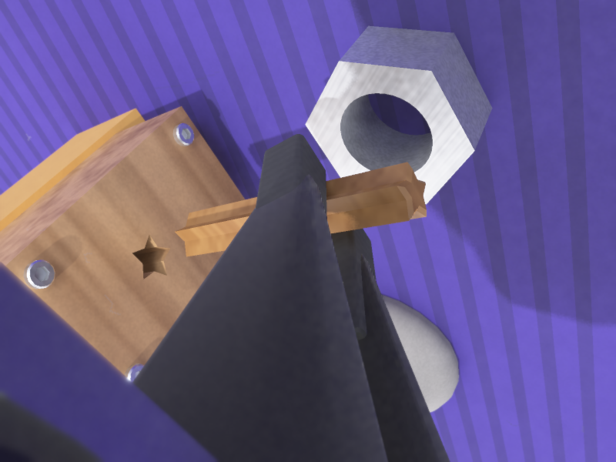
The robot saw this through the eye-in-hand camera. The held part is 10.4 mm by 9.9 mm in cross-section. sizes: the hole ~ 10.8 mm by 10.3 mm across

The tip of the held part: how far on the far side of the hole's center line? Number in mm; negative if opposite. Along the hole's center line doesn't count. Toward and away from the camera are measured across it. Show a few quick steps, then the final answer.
Tip at [191, 236], hole at [152, 258]
Gap along the axis ≈ 7.8 mm
Pushed straight in, it lands at [170, 240]
Its miss has a component of 21.0 px further from the camera
Scale that way ≈ 3.44 px/mm
Offset = 21.0 / 3.44 = 6.1 mm
Answer: 6.1
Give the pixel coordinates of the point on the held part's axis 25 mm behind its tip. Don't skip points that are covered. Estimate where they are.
[269, 221]
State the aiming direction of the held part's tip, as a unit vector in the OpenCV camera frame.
[-0.77, 0.13, 0.62]
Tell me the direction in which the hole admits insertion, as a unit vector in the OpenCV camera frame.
[-0.77, 0.13, 0.62]
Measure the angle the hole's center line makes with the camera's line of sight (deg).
36
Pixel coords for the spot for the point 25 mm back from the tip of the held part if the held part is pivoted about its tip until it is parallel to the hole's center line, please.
[269, 221]
